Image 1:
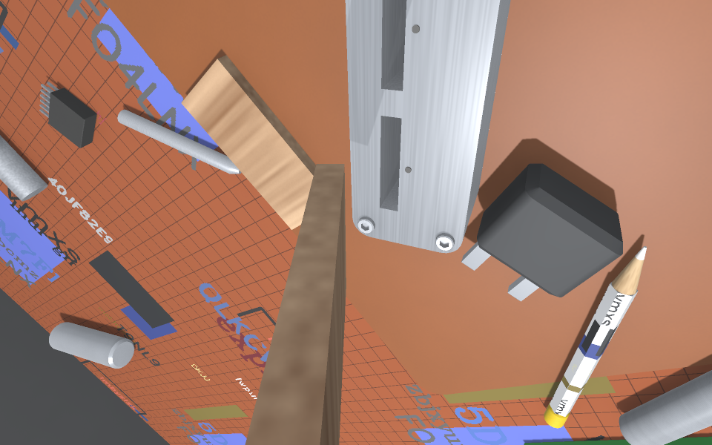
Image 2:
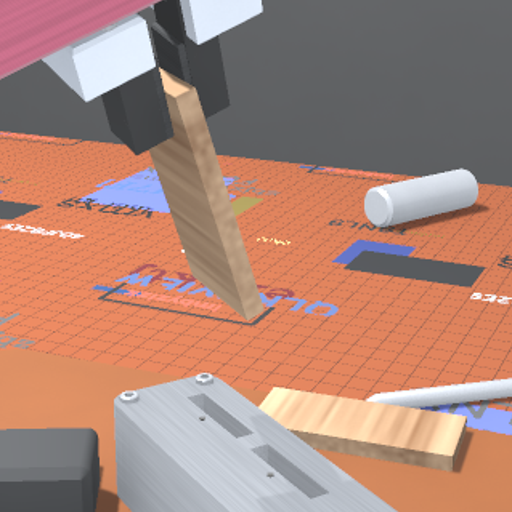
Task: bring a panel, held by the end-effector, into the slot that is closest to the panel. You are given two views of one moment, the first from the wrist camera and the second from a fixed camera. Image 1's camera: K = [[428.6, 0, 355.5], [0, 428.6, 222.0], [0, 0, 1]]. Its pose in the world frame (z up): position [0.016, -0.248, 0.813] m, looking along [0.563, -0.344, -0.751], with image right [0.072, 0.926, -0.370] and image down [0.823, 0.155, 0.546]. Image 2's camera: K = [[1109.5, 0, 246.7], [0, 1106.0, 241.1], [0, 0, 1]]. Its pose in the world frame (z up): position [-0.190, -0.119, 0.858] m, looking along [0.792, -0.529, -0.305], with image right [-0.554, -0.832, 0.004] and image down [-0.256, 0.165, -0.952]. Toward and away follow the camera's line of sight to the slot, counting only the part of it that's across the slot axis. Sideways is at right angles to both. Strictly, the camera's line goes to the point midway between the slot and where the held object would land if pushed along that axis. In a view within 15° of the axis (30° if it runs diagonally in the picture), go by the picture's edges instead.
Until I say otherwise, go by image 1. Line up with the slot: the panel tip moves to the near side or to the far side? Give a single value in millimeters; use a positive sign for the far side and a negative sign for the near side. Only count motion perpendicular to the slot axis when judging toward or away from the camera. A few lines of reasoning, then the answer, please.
Image 1: tip at (332, 229), slot at (389, 166)
Image 2: tip at (227, 293), slot at (219, 414)
Let g be the gap along the axis, d the offset away from image 1's camera, and s the offset to the right in image 1
s ≈ -2.7 mm
In image 1 it looks 19.3 mm out along the axis: 0.54 g + 0.84 d + 0.02 s = 19.3
In image 2 it looks 36.2 mm out along the axis: 0.89 g + 0.45 d + 0.01 s = 36.2
Solving: g = 43.0 mm, d = -4.6 mm
Answer: 4.6
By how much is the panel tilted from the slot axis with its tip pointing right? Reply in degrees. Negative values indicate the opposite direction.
-14
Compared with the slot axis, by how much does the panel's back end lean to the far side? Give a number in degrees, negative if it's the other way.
-18
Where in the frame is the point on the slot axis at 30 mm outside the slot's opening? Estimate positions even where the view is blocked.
(354, 218)
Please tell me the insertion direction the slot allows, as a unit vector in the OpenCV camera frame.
[0.37, -0.55, 0.75]
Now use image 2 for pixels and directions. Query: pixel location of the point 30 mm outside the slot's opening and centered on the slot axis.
(218, 326)
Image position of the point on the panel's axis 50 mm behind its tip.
(181, 154)
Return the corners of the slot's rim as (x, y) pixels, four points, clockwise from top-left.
(186, 397), (203, 393), (254, 433), (236, 438)
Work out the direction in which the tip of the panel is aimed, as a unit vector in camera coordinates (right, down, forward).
[0.24, 0.79, 0.57]
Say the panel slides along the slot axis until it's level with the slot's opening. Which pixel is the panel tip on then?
(227, 421)
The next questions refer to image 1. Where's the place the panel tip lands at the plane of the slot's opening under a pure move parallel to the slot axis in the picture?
(389, 151)
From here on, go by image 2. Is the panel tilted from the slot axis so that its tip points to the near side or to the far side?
Far side
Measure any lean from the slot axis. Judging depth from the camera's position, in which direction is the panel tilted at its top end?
Toward the camera's position
